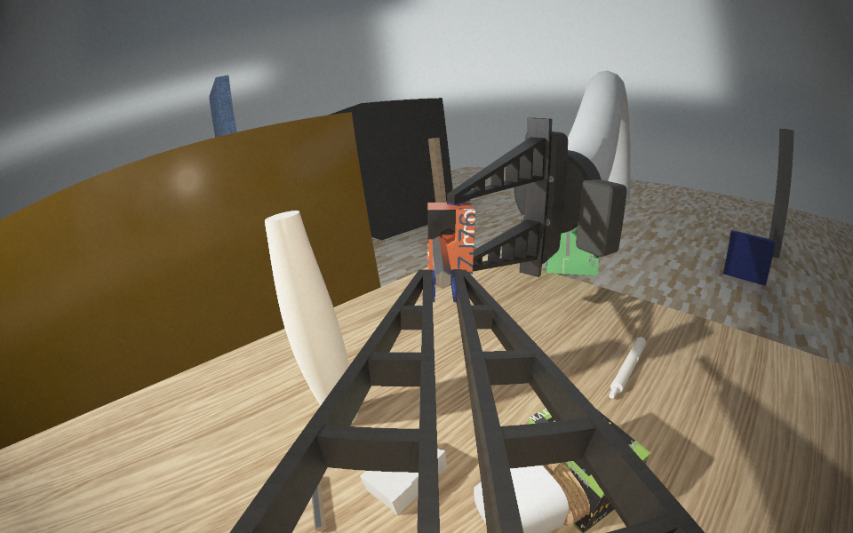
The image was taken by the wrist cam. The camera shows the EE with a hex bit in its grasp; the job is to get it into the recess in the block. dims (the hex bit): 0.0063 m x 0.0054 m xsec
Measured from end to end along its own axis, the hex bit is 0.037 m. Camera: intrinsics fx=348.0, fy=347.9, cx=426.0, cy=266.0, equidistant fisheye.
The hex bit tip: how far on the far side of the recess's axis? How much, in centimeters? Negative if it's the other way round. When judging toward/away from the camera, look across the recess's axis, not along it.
-0.29
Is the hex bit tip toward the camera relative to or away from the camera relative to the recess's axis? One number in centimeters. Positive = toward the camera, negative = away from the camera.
0.29
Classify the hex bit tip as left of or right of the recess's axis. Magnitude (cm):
left, 0.46 cm
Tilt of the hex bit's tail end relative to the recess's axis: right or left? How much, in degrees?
0°
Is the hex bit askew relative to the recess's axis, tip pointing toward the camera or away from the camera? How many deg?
toward, 1°
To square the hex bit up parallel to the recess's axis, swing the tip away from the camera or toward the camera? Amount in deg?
away, 1°
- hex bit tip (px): (438, 243)
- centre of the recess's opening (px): (448, 237)
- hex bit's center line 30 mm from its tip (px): (442, 271)
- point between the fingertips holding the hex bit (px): (442, 275)
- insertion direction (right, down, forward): [0.00, -0.36, 0.93]
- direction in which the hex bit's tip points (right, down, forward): [-0.01, -0.37, 0.93]
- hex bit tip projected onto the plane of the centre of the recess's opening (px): (437, 232)
